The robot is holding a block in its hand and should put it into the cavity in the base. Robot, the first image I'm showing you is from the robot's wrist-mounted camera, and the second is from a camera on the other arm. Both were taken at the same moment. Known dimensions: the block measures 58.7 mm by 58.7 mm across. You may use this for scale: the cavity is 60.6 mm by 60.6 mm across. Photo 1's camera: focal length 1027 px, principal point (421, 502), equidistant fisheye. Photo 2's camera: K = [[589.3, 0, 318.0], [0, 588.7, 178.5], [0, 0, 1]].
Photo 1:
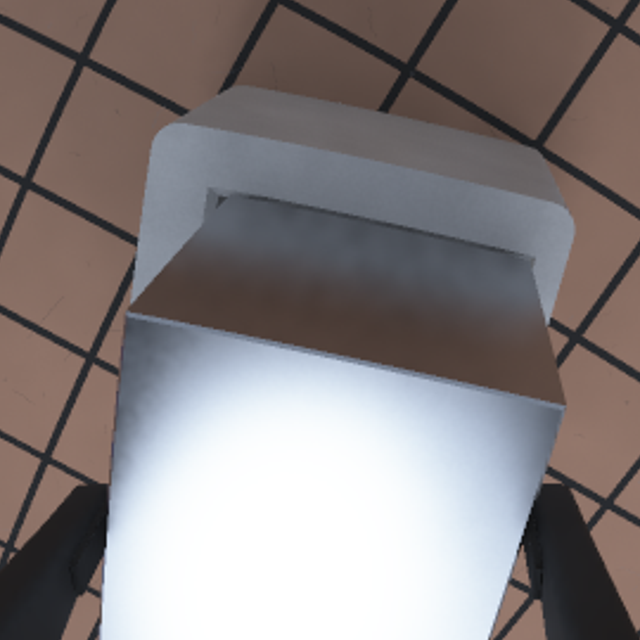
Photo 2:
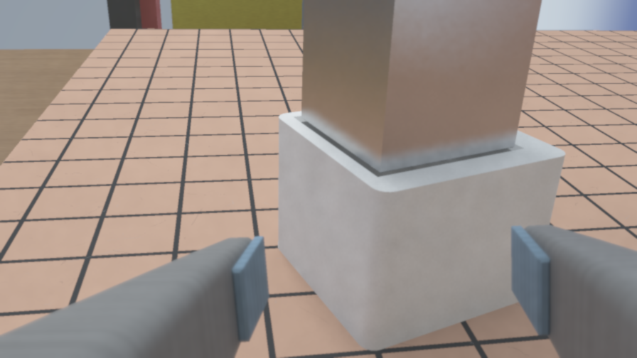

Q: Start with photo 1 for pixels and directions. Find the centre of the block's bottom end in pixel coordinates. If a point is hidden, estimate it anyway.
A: (349, 363)

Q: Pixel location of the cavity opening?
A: (339, 370)

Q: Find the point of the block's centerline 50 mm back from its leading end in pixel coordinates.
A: (321, 482)

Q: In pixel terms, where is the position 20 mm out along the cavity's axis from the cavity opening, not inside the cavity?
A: (328, 411)

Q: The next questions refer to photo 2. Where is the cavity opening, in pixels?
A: (402, 131)

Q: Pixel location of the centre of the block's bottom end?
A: (402, 132)

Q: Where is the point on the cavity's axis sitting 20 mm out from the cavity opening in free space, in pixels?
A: (407, 82)

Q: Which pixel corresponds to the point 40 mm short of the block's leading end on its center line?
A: (413, 27)

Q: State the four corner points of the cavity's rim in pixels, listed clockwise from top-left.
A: (299, 117), (419, 101), (516, 147), (379, 173)

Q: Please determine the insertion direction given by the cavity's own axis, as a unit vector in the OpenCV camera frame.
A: [-0.03, 0.91, 0.42]

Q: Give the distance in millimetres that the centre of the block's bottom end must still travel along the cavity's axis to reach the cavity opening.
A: 0.8 mm

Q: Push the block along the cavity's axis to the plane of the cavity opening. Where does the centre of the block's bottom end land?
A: (402, 134)

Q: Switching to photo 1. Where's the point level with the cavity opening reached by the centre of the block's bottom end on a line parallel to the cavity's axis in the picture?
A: (350, 362)

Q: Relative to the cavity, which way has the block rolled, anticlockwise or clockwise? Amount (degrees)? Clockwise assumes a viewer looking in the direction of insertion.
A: 0 degrees

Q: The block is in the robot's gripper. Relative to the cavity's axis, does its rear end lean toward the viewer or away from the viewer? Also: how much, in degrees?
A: 0 degrees

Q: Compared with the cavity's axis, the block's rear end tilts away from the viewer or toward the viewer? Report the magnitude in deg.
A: 0 degrees

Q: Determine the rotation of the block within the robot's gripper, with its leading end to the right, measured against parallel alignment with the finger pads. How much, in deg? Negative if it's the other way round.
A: +1

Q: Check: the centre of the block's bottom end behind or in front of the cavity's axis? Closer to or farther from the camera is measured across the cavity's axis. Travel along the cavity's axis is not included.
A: in front

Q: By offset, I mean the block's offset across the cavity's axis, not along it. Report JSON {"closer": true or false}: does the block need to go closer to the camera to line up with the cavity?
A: {"closer": false}

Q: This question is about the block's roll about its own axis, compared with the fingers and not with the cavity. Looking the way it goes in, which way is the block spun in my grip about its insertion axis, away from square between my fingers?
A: Clockwise

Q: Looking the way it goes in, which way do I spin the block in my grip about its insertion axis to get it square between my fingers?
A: Counterclockwise
